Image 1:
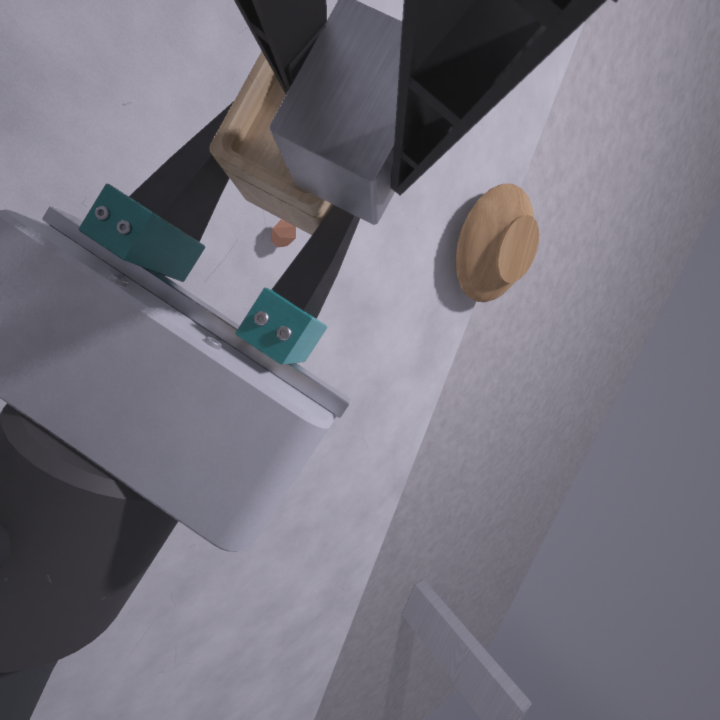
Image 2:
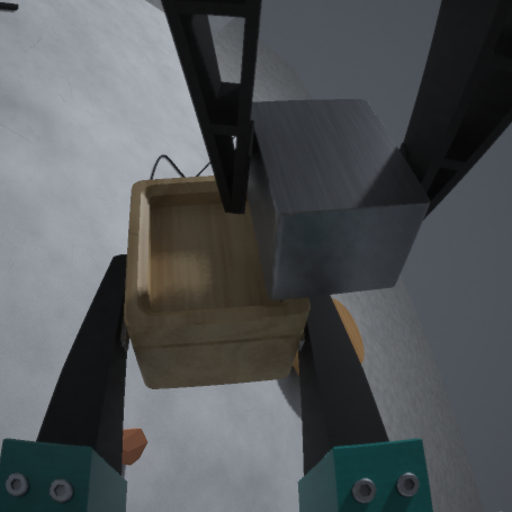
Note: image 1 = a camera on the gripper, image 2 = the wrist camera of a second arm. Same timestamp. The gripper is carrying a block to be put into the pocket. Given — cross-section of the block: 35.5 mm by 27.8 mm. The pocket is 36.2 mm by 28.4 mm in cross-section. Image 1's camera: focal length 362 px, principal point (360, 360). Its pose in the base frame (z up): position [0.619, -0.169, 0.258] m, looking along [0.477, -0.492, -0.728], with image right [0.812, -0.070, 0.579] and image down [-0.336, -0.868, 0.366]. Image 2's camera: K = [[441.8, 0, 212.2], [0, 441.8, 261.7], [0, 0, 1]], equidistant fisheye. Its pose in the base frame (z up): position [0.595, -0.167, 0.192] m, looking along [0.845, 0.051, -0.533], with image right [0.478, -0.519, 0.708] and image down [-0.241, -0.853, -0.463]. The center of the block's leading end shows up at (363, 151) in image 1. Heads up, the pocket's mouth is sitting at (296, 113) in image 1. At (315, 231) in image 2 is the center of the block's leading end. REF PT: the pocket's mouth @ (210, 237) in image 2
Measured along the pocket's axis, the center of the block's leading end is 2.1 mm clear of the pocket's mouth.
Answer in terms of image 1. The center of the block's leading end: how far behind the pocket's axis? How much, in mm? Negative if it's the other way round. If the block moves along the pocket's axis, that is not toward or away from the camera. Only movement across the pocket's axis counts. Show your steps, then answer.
Image 1: leading end at (363, 151), pocket at (296, 113)
Image 2: leading end at (315, 231), pocket at (210, 237)
Let g be the gap along the axis, d the offset away from image 1's camera, and s the offset to the right in image 1
s ≈ 17.5 mm
In image 1 it looks -13.3 mm out along the axis: 0.6 g + 0.8 d - 0.09 s = -13.3
In image 2 it looks 24.0 mm across the axis (right is positive): -0.67 d + 0.74 s = 24.0
Solving: g = 2.4 mm, d = -16.5 mm
=> -16.5

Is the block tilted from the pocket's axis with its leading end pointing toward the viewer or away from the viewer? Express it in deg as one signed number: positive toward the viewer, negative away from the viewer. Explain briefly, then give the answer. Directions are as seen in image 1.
If it were straight, the block would be seen about 31° from end-on
It's seen about 32° from end-on
Its back end leans 32 - 31 = 1° away from the viewer, so its leading end points toward the viewer
=> 1

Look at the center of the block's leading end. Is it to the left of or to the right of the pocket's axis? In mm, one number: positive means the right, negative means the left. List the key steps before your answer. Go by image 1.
Leading end at (363, 151), pocket at (296, 113)
Gap along the axis ≈ 2.1 mm
Pushed straight in, it lands at (363, 155)
Its miss has a component of 58.8 px to the right
Scale that way ≈ 3.37 px/mm
Offset = 58.8 / 3.37 = 17.4 mm
=> 17.4

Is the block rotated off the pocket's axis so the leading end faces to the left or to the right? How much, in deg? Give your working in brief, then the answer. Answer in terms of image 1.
Leading end at (363, 151)
20 mm back along its center line: (358, 99)
If it were straight, that would be at (361, 100)
The difference has a component of 2.8 px to the left
At about 4.27 px/mm, that's 2.8 / 4.27 = 0.7 mm
Its back end leans asin(0.7 / 20) = 2° that way, so its leading end points to the right
=> right, 2°

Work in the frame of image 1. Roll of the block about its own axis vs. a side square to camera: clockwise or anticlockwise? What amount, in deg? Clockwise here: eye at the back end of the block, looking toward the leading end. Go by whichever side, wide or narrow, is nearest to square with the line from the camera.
clockwise, 34°

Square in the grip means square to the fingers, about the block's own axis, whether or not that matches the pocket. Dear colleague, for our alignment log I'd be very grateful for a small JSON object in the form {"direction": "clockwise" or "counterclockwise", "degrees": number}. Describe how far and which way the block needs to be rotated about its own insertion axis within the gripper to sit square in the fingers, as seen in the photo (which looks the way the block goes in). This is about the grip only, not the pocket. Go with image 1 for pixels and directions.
{"direction": "clockwise", "degrees": 12}
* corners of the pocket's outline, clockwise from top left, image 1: (284, 39), (367, 81), (309, 188), (226, 144)
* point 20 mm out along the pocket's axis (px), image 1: (279, 55)
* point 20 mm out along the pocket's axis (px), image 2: (209, 167)
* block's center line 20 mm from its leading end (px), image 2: (328, 161)
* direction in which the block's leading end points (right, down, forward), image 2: [0.04, 0.64, 0.77]
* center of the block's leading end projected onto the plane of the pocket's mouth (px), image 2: (314, 237)
